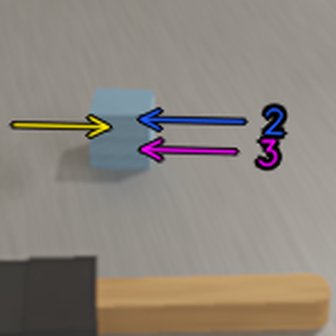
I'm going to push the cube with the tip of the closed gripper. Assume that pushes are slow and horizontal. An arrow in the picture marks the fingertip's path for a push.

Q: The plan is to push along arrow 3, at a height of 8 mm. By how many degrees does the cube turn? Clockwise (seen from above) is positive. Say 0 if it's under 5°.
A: 13
